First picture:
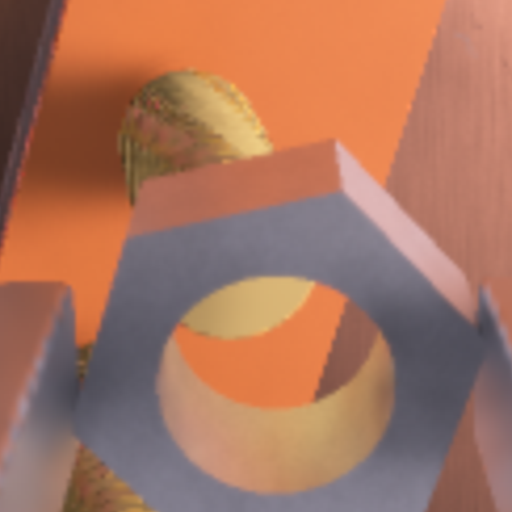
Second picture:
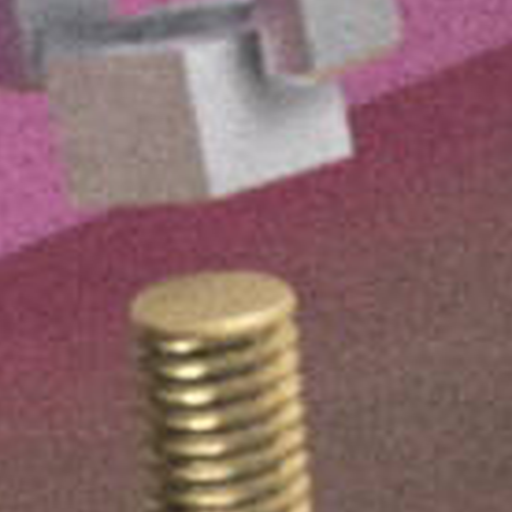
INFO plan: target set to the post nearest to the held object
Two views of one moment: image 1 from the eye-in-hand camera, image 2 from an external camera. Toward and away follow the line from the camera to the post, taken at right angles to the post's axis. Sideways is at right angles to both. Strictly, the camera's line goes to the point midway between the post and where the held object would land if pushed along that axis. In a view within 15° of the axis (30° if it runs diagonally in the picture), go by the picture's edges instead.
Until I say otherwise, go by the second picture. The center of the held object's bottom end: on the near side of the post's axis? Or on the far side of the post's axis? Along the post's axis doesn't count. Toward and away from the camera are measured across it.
near side
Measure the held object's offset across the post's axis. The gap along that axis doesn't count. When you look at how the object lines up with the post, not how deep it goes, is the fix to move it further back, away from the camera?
Yes
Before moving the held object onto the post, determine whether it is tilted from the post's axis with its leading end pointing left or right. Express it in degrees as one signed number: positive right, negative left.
6
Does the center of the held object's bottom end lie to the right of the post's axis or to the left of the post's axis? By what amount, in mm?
right, 2 mm
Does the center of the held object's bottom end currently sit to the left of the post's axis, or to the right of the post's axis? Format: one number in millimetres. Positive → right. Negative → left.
2
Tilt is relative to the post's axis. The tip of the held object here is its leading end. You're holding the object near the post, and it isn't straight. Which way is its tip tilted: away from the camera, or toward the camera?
toward
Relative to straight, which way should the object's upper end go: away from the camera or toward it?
Its upper end should go toward the camera.
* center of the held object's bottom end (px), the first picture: [275, 313]
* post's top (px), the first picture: [234, 258]
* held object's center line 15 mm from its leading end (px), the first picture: [276, 366]
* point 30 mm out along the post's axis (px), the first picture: [267, 348]
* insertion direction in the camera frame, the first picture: [-0.13, -0.30, 0.95]
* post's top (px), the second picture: [210, 297]
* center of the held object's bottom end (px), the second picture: [211, 166]
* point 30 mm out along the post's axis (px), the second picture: [193, 91]
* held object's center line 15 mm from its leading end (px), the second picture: [190, 61]
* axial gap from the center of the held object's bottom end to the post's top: 20 mm
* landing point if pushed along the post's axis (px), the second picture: [222, 300]
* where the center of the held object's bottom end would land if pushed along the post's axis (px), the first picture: [252, 258]
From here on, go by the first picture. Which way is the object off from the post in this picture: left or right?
right
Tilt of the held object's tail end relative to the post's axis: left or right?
left
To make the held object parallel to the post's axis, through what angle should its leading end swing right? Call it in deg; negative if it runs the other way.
-8
